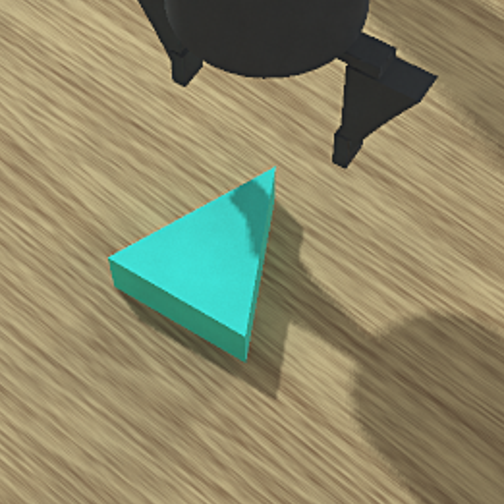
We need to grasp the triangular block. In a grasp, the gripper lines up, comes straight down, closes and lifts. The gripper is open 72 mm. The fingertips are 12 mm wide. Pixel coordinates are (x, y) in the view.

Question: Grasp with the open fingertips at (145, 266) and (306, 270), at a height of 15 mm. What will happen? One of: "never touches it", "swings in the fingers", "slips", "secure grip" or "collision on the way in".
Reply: collision on the way in
